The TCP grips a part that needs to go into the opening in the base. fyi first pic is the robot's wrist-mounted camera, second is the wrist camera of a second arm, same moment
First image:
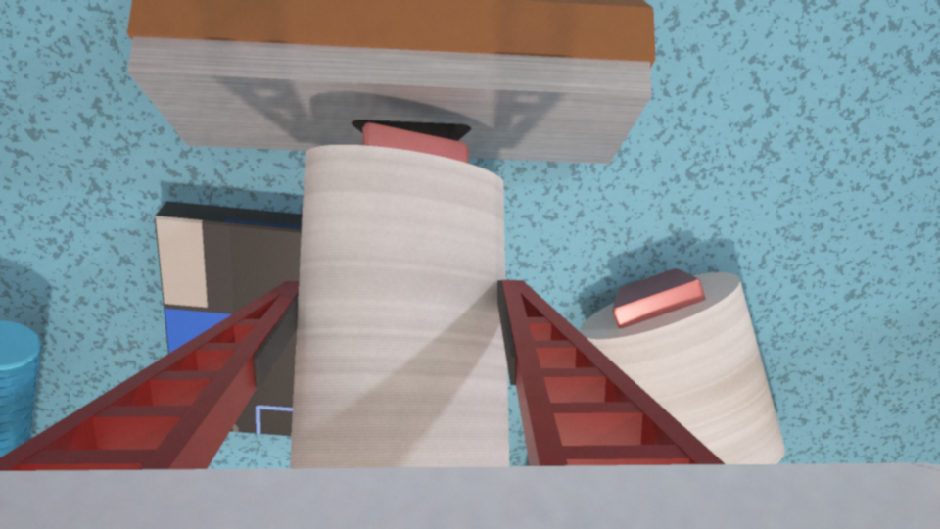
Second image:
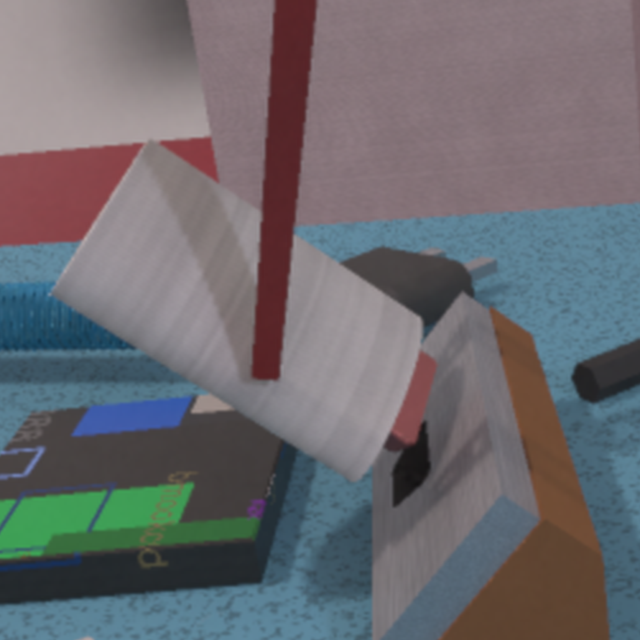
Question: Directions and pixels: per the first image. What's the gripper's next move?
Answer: Twist the part 25° counterclockwise, as seen from its rear end. Shift the part 10 mm away from the camera. Then push it straight in.
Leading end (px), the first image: (410, 140)
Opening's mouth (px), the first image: (412, 133)
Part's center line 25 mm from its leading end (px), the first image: (409, 254)
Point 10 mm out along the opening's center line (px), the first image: (409, 174)
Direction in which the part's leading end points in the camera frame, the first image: [-0.01, -0.97, 0.24]
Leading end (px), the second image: (414, 413)
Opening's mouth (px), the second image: (410, 466)
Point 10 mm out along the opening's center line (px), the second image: (369, 439)
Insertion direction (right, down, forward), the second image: [0.82, 0.54, 0.19]
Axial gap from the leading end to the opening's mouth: 6 mm
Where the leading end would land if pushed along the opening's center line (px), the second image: (439, 430)
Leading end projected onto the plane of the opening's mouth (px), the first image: (411, 114)
